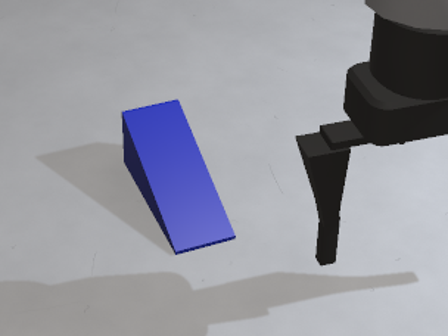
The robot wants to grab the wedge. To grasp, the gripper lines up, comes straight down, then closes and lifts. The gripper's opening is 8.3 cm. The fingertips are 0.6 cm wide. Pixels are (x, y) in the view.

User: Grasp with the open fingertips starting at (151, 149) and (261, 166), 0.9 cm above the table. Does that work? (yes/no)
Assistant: no
